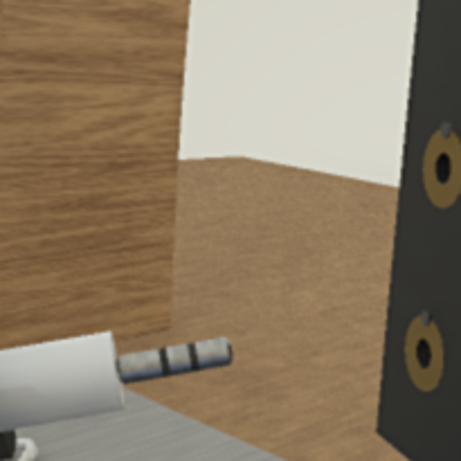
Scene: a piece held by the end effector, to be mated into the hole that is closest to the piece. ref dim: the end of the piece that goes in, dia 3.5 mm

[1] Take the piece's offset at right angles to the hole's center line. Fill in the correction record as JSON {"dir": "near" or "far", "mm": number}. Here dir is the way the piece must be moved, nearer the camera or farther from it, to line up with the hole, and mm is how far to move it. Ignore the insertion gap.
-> {"dir": "near", "mm": 1.6}
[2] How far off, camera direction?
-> 1.6 mm too far from the camera.
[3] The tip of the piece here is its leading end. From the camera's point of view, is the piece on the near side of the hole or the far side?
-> The far side.
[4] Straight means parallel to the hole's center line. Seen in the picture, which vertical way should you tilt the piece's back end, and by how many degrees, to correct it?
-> Up, 7°
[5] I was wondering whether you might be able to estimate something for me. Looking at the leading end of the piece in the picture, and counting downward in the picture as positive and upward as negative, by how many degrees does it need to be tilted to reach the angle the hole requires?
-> +7°
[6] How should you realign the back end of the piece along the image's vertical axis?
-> Tilt it up
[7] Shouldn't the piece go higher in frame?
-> No
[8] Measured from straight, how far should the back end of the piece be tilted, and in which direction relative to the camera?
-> 15°, toward the camera
